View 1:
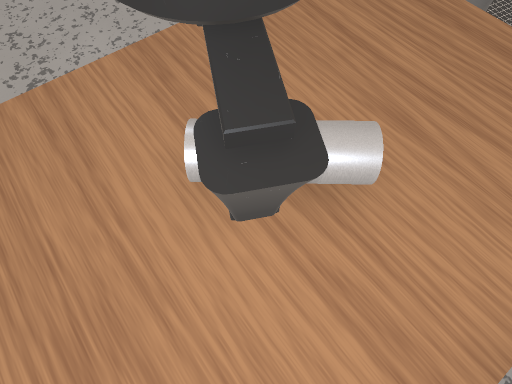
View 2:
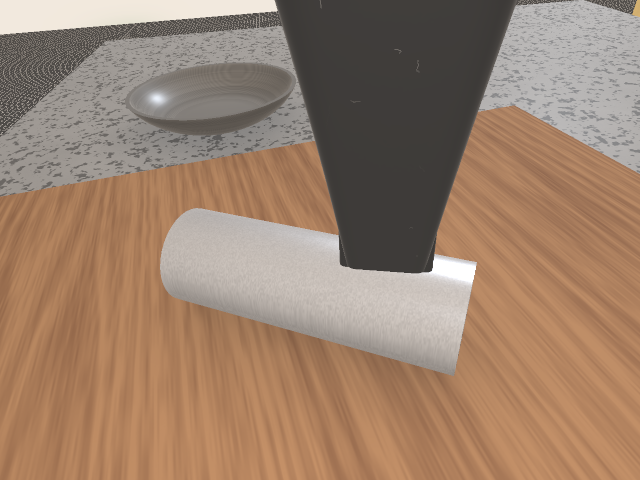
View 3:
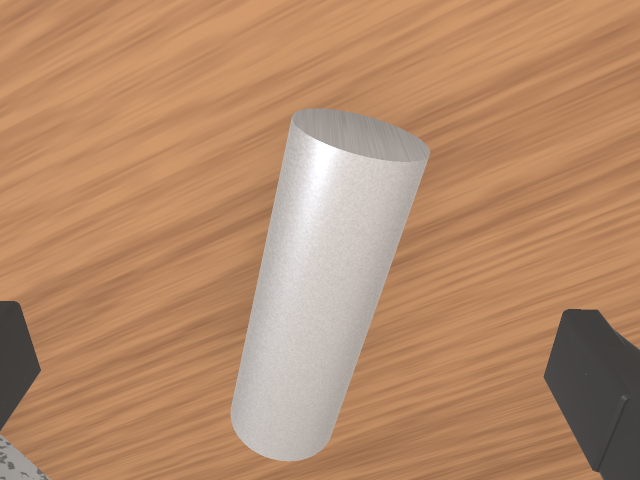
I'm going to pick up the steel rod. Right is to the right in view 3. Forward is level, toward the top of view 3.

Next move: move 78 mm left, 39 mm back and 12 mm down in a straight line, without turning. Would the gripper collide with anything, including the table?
No
